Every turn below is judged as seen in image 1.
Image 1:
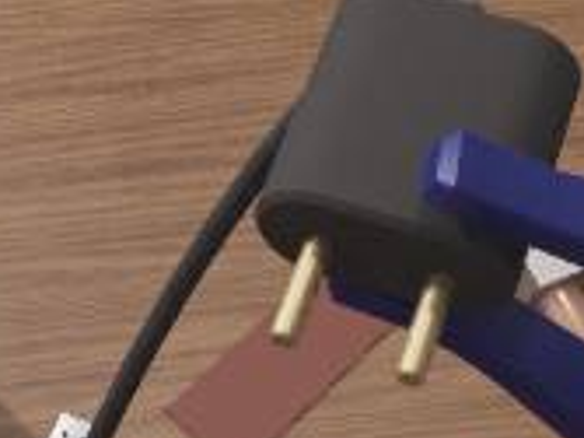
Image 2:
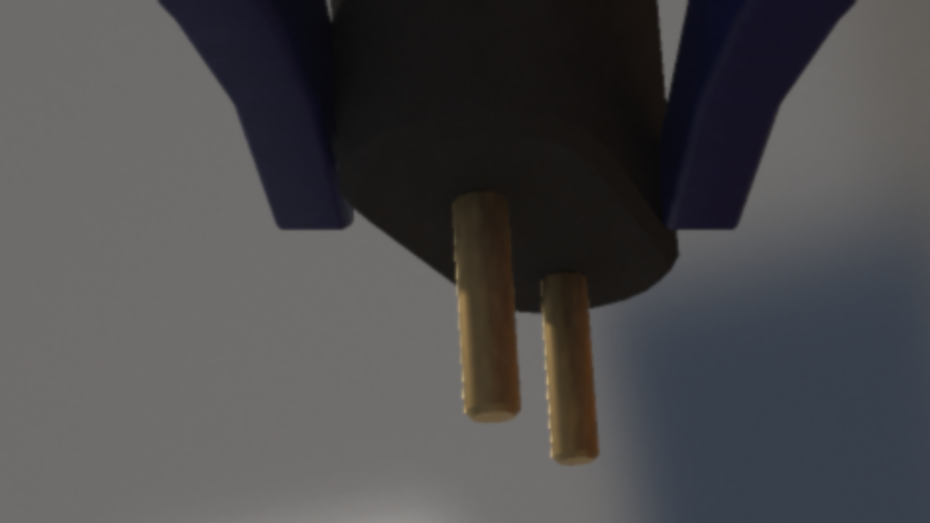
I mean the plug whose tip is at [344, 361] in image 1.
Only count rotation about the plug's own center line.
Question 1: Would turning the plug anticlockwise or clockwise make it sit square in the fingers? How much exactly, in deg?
clockwise, 23°
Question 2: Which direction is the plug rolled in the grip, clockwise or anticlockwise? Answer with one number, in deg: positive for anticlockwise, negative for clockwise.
23
